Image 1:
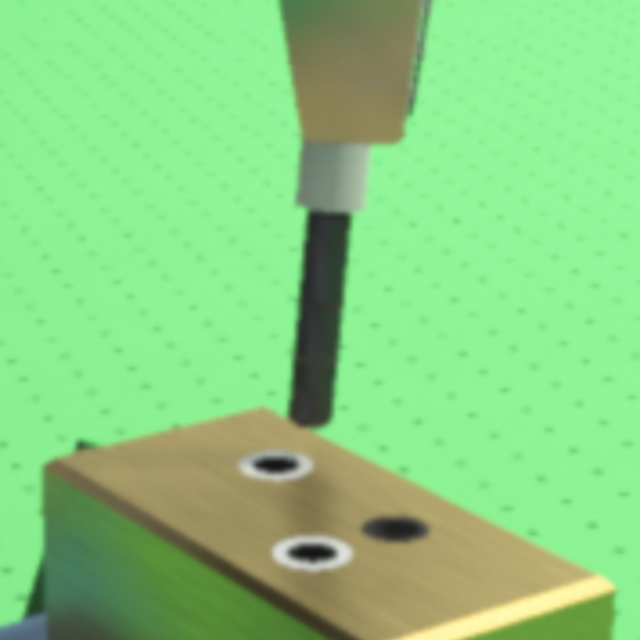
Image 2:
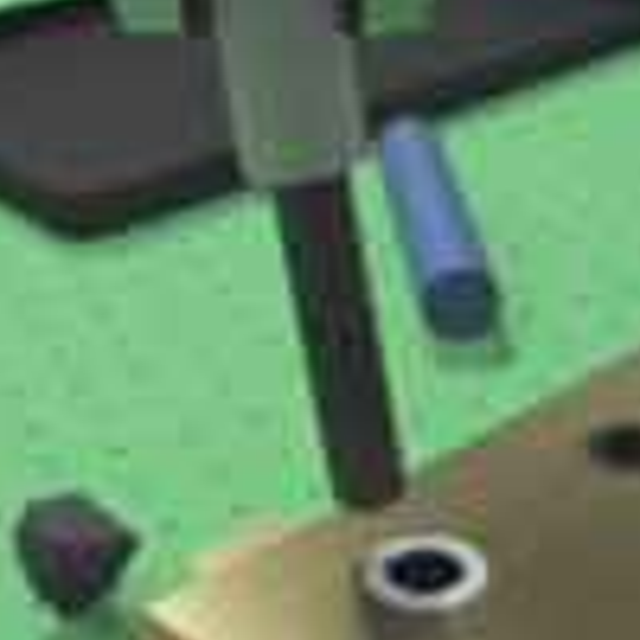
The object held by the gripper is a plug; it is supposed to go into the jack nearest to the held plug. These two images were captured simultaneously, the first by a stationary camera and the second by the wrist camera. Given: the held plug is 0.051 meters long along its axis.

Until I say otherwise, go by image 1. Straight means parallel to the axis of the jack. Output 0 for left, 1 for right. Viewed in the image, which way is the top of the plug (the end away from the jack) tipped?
1
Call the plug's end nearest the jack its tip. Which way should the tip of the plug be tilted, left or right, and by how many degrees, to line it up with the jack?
Right, 5 degrees
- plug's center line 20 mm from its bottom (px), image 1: (322, 280)
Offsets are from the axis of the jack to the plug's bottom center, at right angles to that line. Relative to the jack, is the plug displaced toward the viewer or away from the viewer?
Away from the viewer
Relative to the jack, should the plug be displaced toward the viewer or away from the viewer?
Toward the viewer
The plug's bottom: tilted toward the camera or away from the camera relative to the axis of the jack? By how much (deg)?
9° toward
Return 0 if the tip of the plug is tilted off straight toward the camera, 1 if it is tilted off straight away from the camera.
0
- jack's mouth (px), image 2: (425, 571)
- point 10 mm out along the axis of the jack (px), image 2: (426, 470)
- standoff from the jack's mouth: 4.5 mm
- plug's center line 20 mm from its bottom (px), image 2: (329, 281)
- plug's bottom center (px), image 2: (372, 500)
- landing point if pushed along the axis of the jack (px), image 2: (372, 544)
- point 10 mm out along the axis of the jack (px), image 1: (276, 396)
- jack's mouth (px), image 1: (276, 465)
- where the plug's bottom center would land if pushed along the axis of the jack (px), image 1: (309, 455)
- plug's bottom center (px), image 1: (309, 425)
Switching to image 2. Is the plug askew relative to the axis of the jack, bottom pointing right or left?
right
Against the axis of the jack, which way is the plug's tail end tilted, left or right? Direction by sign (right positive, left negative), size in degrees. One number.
-9
